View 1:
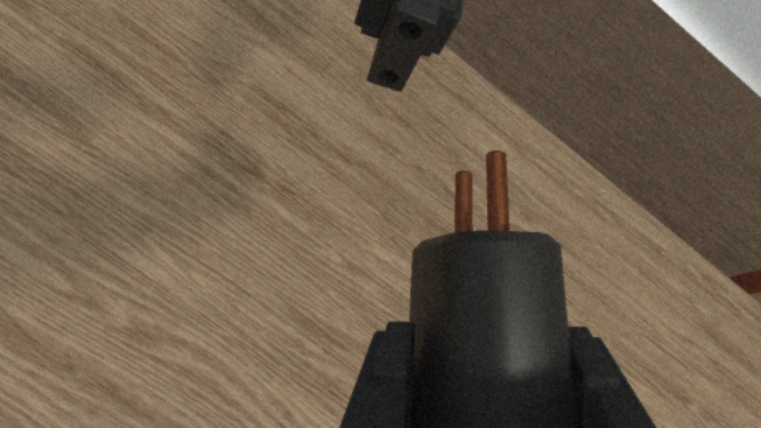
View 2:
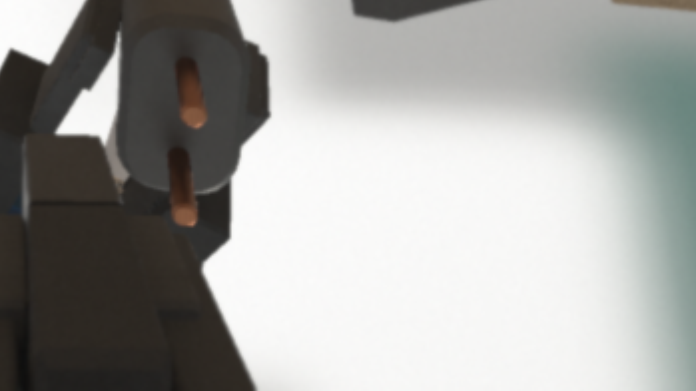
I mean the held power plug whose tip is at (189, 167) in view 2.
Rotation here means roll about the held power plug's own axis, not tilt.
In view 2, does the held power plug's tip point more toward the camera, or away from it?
toward

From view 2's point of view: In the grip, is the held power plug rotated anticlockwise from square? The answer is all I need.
yes

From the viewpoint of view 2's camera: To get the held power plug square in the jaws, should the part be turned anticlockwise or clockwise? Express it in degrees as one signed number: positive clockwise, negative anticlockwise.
19.8

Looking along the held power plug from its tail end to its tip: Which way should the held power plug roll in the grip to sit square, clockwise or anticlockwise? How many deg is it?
anticlockwise, 19.8°
